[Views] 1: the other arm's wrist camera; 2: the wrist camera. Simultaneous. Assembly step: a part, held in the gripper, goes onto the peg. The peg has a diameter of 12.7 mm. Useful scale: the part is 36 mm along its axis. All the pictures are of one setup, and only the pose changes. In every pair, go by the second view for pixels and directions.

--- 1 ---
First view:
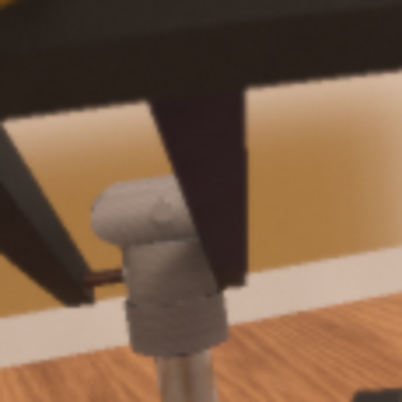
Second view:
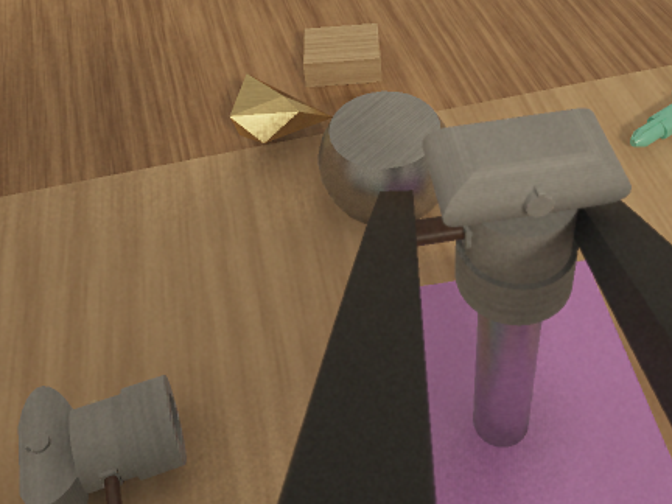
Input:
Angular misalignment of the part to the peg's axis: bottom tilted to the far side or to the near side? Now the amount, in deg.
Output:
0°

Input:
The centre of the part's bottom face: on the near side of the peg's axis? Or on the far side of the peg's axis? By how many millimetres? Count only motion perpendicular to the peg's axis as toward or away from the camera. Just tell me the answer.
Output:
0.0 mm
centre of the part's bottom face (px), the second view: (513, 275)
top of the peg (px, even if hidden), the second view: (512, 280)

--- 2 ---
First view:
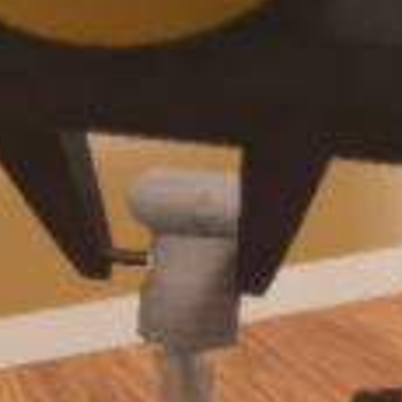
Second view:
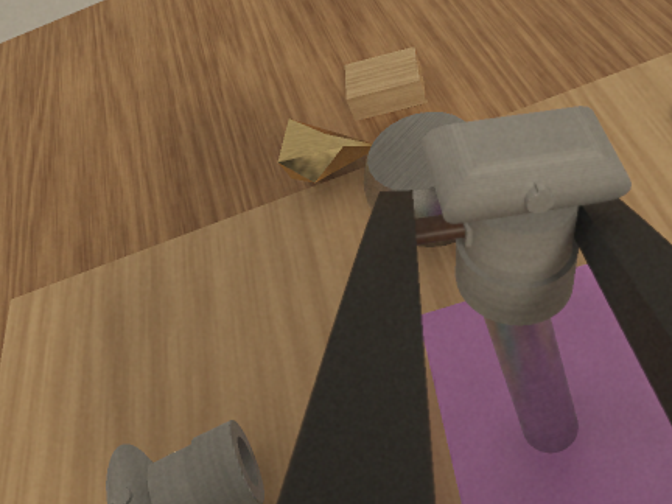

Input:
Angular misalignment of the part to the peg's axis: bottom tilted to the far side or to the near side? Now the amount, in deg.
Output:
2° to the far side

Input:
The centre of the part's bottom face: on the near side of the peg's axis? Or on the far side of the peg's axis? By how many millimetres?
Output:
0.3 mm to the near side
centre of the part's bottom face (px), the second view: (513, 276)
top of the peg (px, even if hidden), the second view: (508, 285)
